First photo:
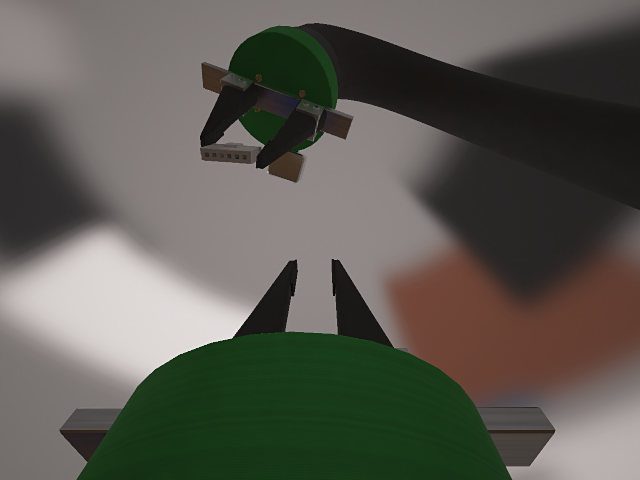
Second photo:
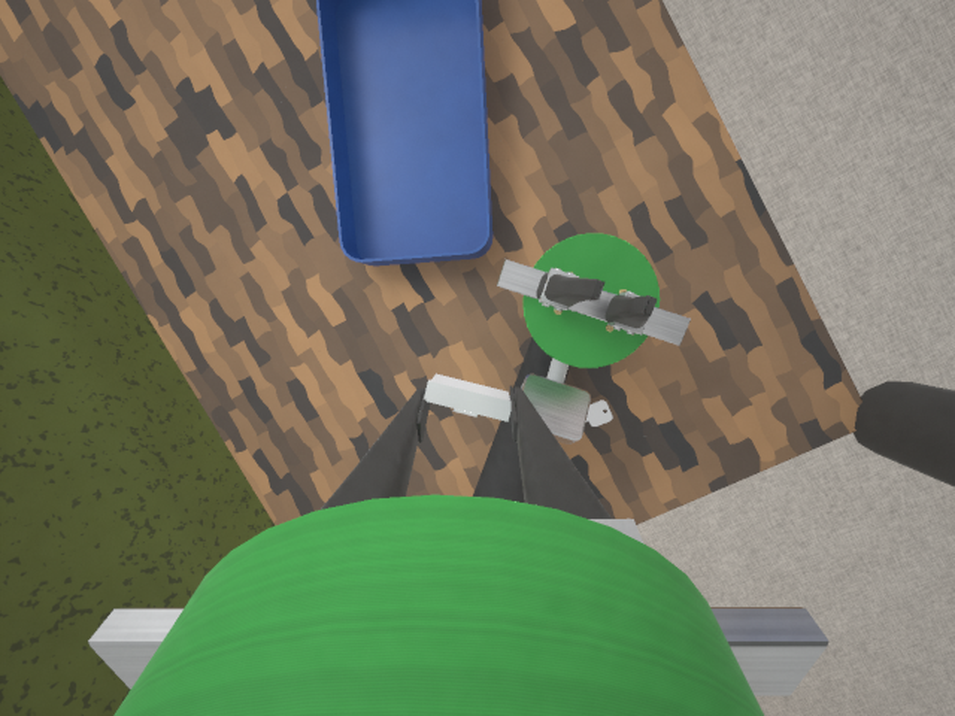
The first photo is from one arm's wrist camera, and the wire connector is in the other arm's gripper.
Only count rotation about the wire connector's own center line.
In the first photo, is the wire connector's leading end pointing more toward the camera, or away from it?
Toward
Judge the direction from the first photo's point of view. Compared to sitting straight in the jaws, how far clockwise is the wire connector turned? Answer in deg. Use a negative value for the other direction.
-15
